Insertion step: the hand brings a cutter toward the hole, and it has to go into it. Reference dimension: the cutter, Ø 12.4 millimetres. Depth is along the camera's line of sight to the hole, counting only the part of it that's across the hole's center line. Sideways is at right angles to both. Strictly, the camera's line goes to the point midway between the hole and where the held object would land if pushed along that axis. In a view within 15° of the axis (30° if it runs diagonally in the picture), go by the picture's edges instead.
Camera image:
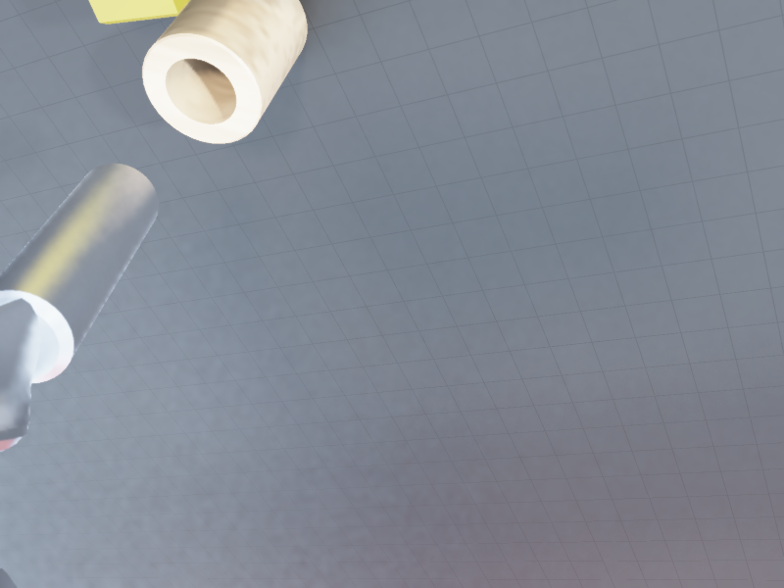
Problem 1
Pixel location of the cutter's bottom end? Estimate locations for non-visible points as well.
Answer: (121, 198)
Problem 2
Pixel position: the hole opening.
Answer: (200, 92)
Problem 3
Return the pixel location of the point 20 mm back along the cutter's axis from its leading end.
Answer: (82, 251)
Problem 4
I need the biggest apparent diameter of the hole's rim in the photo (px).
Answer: 78
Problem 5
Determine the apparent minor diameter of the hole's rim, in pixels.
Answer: 57
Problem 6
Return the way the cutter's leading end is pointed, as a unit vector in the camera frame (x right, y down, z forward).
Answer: [0.01, -0.46, 0.89]
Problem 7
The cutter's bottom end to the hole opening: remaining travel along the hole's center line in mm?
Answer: 30.1 mm
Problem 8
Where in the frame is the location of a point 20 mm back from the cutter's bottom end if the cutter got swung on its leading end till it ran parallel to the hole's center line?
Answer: (59, 283)
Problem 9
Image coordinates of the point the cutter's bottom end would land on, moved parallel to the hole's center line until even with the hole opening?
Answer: (194, 96)
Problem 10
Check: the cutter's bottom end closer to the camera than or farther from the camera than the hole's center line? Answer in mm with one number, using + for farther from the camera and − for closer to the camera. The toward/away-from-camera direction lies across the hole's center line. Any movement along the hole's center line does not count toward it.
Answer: 1.7
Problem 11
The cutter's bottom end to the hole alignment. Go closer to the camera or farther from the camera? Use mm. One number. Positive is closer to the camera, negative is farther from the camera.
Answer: 1.7
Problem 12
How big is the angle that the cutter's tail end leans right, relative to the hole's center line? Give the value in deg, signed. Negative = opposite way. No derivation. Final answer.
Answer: 0.0
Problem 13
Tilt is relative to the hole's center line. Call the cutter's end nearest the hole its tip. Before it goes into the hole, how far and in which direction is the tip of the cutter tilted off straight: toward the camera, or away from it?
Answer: 21.4° away from the camera
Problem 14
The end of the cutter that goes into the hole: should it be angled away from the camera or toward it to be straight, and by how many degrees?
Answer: Toward the camera, 21.4°
